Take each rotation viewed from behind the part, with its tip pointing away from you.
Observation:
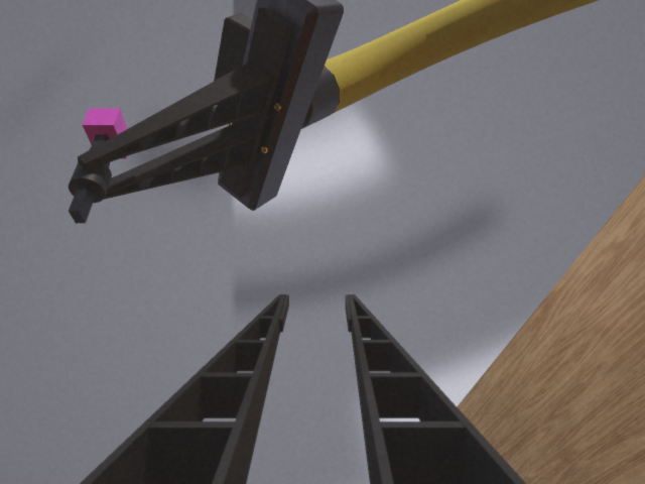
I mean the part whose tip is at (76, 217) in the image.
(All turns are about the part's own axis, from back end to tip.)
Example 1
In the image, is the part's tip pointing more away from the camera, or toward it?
Toward
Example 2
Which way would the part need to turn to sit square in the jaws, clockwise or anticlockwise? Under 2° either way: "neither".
Anticlockwise
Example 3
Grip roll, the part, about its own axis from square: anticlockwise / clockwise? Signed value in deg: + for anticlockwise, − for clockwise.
-16
